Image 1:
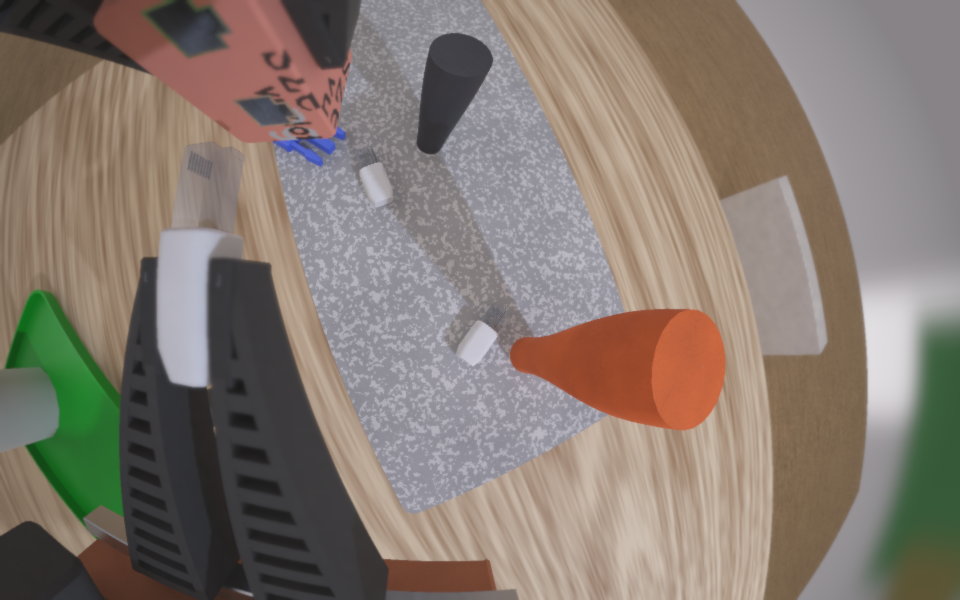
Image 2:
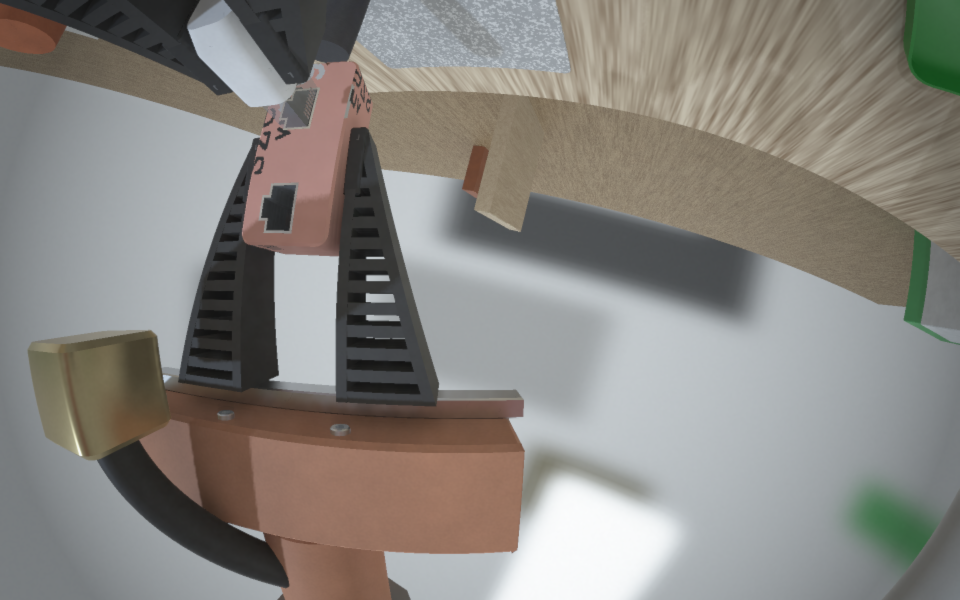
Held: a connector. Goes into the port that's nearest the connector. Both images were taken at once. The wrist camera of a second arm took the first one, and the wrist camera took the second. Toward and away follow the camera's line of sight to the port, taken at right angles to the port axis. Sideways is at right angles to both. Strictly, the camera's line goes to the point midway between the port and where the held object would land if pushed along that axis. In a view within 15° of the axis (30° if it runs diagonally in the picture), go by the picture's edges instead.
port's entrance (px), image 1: (264, 112)
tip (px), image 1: (215, 152)
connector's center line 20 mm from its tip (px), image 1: (201, 261)
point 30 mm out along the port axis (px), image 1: (241, 260)
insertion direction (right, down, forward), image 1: [0.06, -1.00, -0.04]
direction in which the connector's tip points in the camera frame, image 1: [0.06, -1.00, -0.04]
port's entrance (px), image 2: (301, 108)
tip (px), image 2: (300, 107)
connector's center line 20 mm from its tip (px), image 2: (267, 63)
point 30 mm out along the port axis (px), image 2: (254, 46)
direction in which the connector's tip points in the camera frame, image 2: [-0.08, 0.00, 1.00]
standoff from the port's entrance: 10.6 mm
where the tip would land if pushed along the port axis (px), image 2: (314, 126)
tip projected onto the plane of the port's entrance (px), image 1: (228, 102)

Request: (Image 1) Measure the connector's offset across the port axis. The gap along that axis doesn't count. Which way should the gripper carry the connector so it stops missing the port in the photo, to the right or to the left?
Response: It should carry it to the right.

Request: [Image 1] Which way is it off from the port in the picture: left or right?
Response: Left

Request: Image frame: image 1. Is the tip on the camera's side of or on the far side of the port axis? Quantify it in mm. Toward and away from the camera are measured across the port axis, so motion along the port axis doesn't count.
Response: 1.9 mm to the camera's side

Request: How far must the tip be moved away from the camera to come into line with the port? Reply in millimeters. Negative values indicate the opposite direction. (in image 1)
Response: 1.9

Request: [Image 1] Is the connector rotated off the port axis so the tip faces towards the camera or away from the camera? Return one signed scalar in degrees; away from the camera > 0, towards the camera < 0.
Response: 0
